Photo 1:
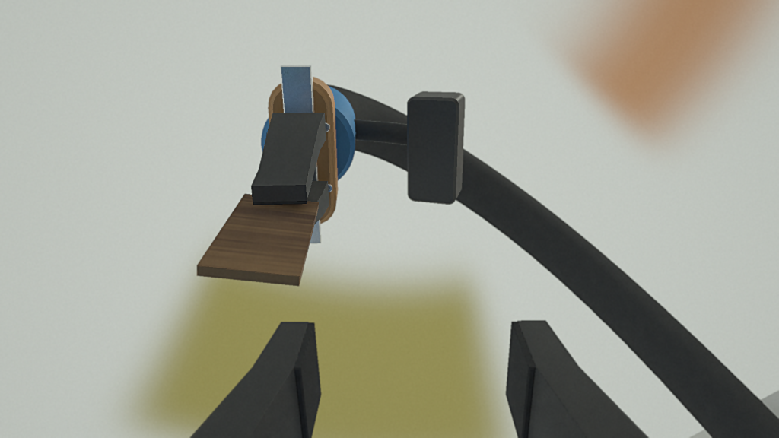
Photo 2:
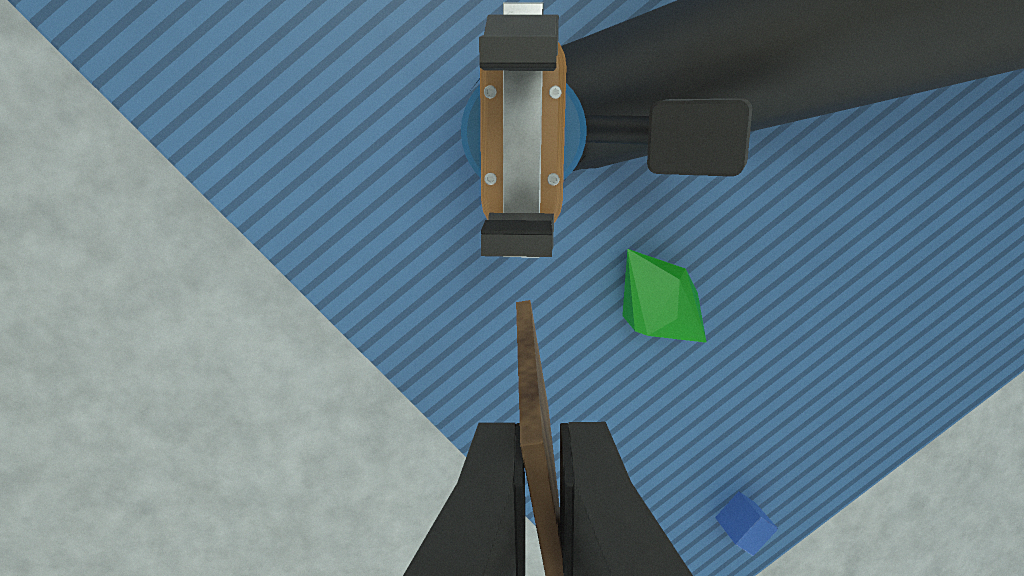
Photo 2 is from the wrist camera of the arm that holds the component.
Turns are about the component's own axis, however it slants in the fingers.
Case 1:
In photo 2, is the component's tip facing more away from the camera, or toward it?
Away

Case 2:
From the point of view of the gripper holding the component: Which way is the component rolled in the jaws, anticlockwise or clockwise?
Anticlockwise
